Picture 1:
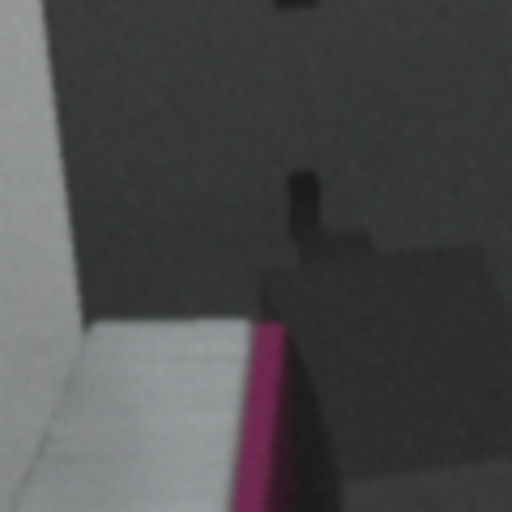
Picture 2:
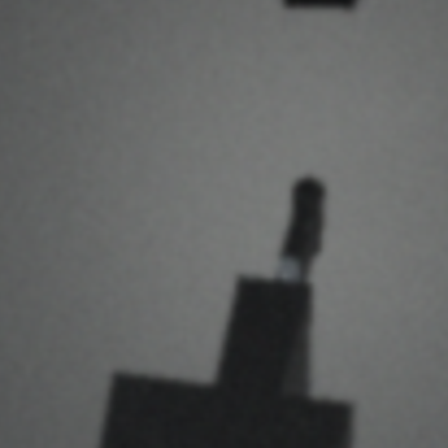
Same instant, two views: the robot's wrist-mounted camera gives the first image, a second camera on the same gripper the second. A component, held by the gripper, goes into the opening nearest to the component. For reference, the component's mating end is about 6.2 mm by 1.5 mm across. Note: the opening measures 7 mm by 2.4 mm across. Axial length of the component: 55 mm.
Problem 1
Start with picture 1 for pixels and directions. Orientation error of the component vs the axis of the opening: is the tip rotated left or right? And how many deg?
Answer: Left, 9°

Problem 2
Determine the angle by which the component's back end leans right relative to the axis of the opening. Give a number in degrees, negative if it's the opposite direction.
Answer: 9

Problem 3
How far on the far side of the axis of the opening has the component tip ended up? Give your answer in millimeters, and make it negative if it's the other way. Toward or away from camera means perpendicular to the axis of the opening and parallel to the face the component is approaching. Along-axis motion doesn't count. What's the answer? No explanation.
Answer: 1.5

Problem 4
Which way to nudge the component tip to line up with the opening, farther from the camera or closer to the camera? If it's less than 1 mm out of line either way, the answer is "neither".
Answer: Closer

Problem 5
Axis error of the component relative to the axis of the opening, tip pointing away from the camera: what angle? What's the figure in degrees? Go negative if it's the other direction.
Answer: 7

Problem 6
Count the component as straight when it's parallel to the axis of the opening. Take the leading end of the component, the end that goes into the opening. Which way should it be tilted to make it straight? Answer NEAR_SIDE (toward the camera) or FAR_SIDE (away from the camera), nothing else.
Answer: NEAR_SIDE
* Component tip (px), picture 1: [305, 235]
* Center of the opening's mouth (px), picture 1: [305, 207]
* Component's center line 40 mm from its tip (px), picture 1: [424, 477]
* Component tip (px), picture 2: [308, 214]
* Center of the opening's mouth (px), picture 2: [307, 219]
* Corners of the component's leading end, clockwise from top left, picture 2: [298, 179], [320, 181], [318, 248], [297, 246]
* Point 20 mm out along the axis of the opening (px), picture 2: [301, 384]
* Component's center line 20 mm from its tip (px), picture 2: [255, 409]
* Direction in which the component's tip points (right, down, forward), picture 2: [0.24, -0.73, 0.64]
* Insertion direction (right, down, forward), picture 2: [0.10, -0.65, 0.75]
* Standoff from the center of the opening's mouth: 1.8 mm
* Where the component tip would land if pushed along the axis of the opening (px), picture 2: [308, 201]
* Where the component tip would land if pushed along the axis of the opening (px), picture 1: [304, 224]

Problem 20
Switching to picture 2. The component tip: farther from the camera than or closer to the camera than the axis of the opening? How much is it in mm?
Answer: Closer, 1.5 mm
